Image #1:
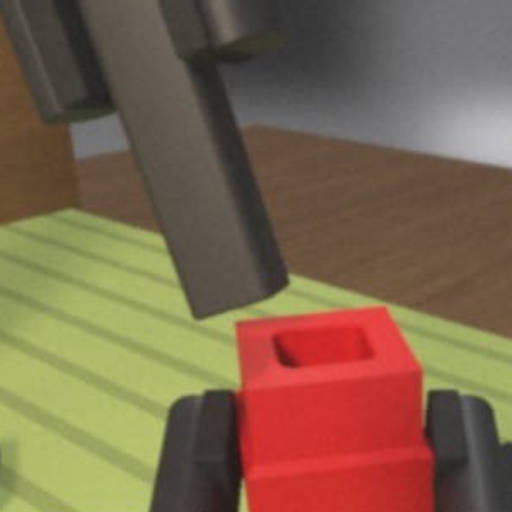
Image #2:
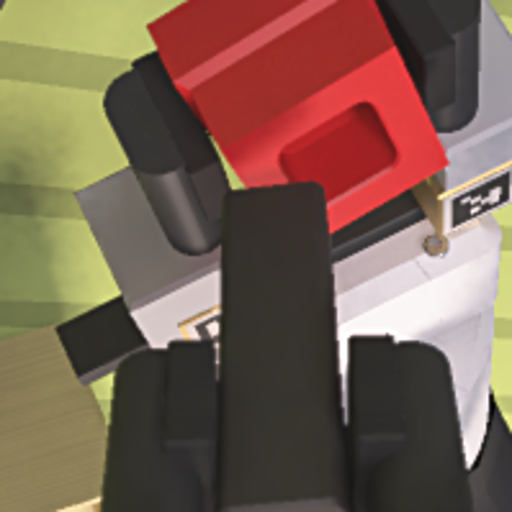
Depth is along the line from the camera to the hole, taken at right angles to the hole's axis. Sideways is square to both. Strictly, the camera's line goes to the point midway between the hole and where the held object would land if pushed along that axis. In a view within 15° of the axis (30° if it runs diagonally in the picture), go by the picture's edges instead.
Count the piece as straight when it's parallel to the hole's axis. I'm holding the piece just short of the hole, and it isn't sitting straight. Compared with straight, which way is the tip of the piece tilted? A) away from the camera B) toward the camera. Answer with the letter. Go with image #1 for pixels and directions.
B
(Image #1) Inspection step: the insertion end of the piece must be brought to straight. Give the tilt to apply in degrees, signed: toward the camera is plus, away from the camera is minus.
-15°
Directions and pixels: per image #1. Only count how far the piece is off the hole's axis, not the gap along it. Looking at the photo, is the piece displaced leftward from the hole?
Yes
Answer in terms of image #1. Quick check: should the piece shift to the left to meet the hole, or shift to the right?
It should shift to the right.
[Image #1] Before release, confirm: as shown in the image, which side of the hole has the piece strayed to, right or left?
Left
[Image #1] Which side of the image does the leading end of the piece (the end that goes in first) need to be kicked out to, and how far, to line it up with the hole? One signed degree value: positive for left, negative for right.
15°
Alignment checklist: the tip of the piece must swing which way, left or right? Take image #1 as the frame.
left
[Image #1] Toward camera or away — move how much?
1.9 mm toward the camera.
